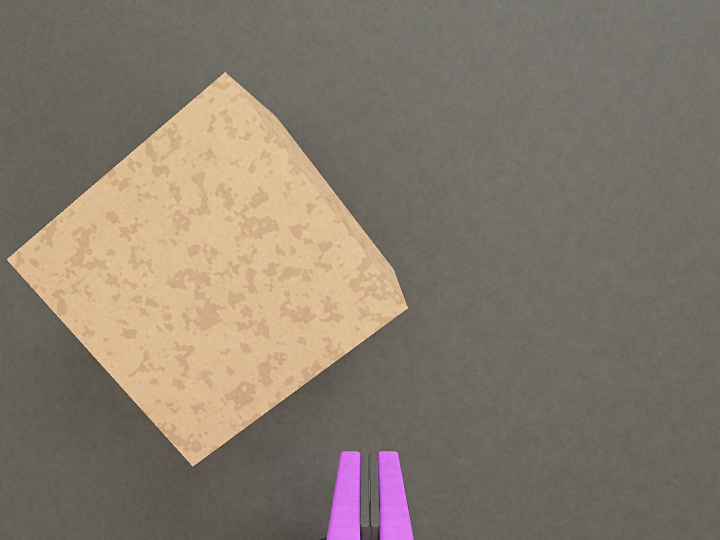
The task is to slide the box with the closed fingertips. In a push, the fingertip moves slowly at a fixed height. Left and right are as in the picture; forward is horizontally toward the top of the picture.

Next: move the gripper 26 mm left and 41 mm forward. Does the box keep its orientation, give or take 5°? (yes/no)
yes

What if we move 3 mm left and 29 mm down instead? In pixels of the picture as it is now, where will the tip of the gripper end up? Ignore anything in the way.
[361, 422]

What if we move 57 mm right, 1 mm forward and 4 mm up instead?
[587, 481]

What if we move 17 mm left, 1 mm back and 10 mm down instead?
[311, 456]

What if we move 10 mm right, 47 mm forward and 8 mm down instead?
[406, 298]

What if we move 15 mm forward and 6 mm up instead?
[369, 435]
